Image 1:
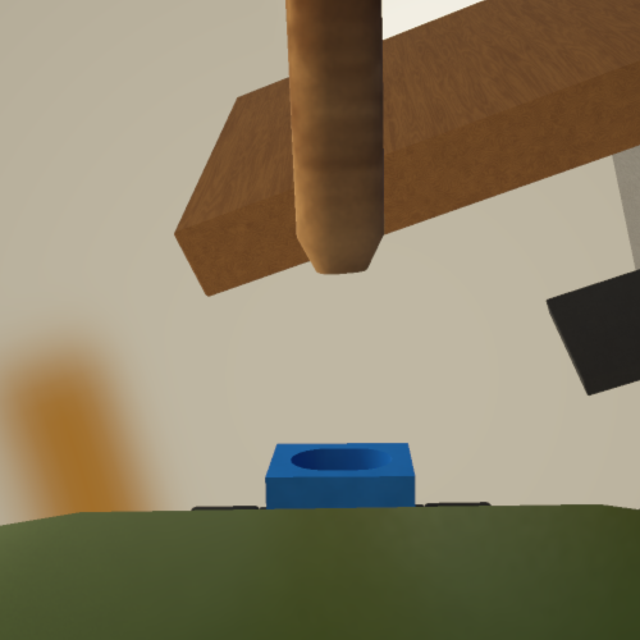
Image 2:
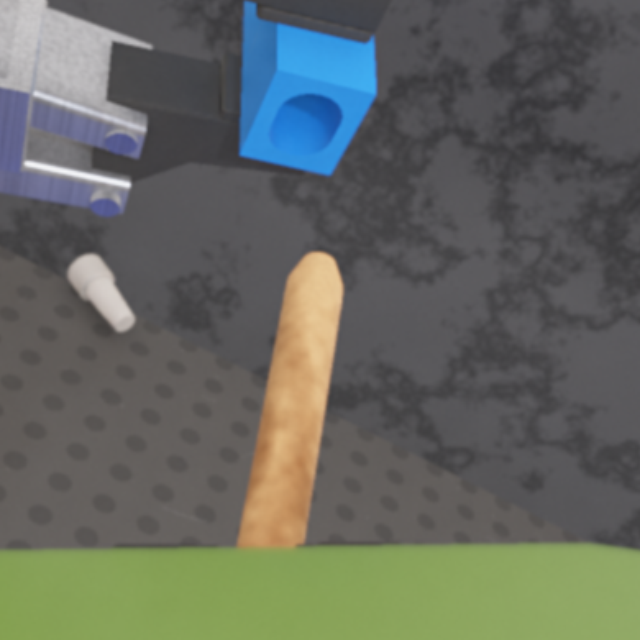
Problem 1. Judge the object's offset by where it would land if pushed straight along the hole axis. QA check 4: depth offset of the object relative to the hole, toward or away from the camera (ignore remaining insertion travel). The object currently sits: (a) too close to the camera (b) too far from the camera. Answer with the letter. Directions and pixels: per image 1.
b

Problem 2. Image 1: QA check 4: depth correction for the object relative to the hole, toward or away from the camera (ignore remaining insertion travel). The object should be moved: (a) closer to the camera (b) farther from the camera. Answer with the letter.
a

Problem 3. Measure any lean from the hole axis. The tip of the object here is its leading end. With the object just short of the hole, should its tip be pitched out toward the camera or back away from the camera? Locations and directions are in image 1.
Out toward the camera
